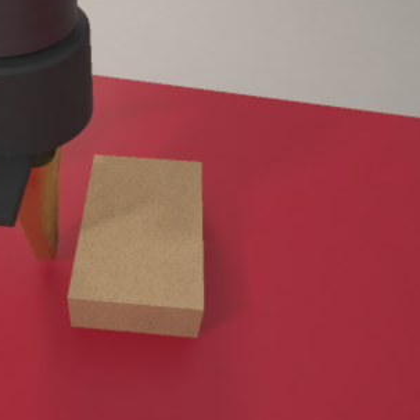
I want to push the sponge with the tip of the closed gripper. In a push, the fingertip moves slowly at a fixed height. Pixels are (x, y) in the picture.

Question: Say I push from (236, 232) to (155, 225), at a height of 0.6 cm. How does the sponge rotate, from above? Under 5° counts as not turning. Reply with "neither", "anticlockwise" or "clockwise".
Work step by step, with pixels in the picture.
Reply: In the picture, it goes mostly left.
The center of mass is at (141, 238). Projected to the push's height, it's at (140, 246).
The push's line passes above the center of mass.
Pushing left, above the center of mass, turns it counterclockwise.
Answer: anticlockwise
